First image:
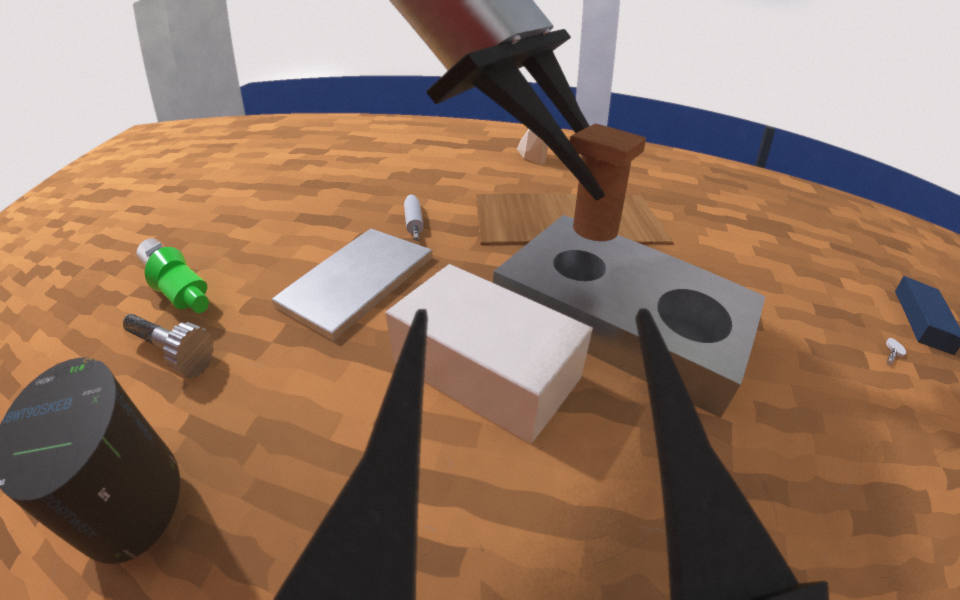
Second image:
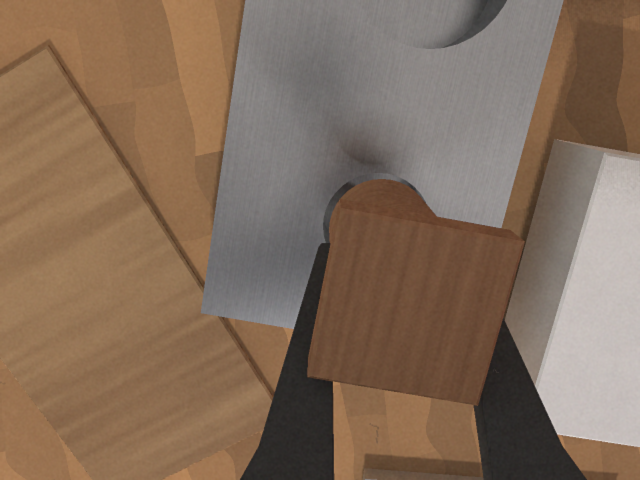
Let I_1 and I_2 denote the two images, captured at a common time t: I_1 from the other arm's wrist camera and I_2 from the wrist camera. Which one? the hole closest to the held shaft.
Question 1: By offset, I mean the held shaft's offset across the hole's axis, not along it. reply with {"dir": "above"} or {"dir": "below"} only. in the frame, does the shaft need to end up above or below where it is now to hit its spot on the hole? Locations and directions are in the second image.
{"dir": "below"}

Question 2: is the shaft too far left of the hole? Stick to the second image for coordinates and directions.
yes

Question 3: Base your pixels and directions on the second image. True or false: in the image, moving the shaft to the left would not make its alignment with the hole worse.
False

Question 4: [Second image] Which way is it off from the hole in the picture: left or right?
Left
